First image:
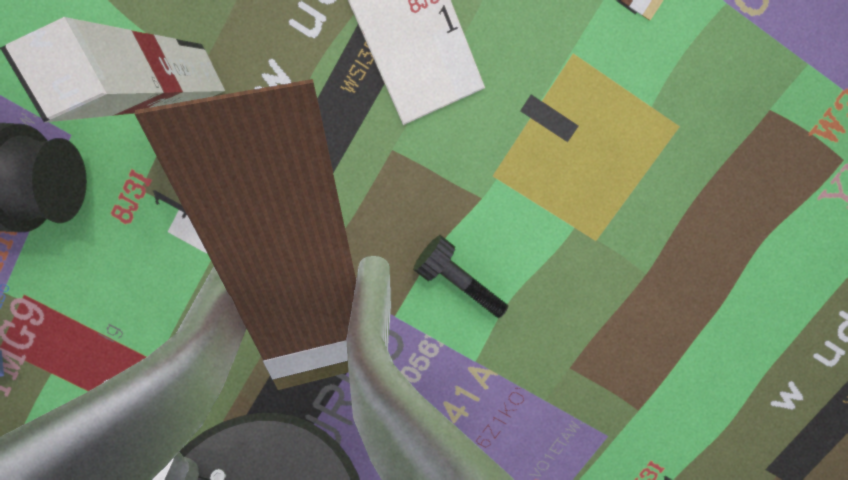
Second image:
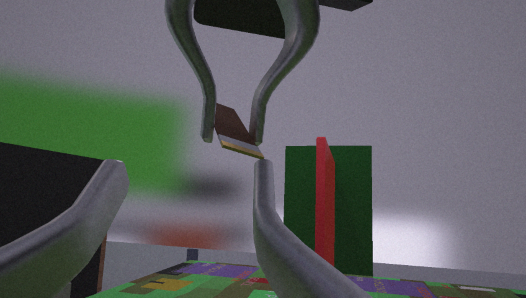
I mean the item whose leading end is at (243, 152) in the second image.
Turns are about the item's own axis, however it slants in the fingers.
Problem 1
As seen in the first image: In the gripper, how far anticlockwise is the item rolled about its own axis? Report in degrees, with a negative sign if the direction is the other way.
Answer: 15
